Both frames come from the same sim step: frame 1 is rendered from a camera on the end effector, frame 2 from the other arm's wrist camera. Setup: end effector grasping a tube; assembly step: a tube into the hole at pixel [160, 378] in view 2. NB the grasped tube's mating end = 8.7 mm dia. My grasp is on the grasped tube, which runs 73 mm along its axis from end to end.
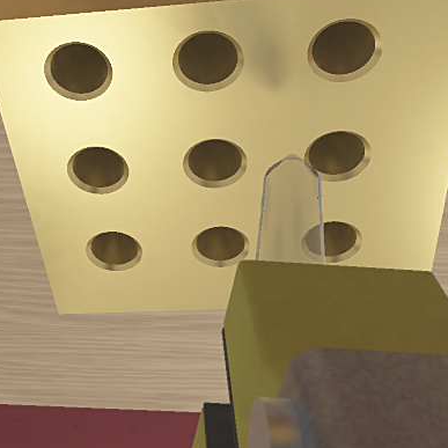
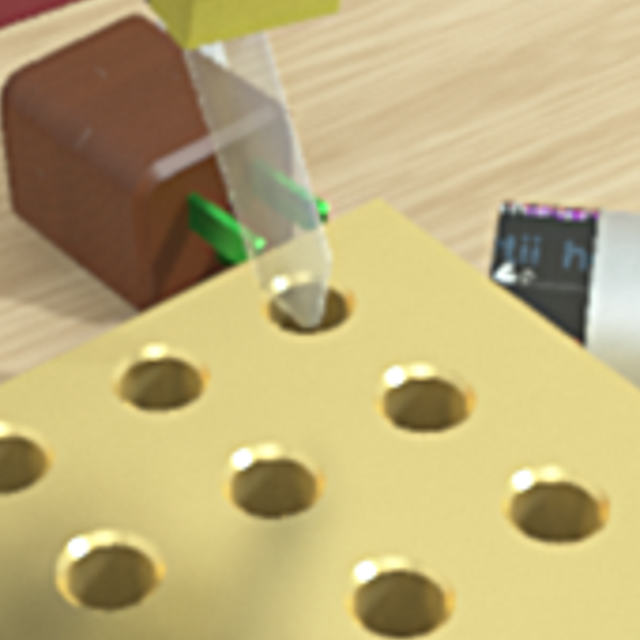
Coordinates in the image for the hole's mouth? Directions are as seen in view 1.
x=208, y=62

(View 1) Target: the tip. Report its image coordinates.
x=292, y=159

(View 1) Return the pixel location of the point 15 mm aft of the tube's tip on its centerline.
x=291, y=210

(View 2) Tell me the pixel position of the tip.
x=310, y=321

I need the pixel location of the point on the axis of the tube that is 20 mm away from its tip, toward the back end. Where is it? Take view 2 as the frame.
x=267, y=181

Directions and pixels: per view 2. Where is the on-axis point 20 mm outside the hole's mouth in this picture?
x=150, y=247

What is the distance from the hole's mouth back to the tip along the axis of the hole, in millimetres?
10.9

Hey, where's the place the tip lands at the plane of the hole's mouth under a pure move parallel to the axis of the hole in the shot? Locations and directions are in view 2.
x=311, y=392

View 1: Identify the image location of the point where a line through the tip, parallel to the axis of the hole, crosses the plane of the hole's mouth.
x=284, y=120

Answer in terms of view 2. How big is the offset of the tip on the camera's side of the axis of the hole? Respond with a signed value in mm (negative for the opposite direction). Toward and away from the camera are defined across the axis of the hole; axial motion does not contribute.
3.6

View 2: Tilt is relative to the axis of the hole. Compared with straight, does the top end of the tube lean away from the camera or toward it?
away

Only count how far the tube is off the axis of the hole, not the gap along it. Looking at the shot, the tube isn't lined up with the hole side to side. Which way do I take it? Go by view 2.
Left

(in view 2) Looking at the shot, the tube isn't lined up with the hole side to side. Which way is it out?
Right

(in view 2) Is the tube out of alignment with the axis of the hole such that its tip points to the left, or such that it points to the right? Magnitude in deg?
13 deg right

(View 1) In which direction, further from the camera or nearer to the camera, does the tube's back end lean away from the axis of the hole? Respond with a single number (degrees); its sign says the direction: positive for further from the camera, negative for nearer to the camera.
-11

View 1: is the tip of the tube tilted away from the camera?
yes
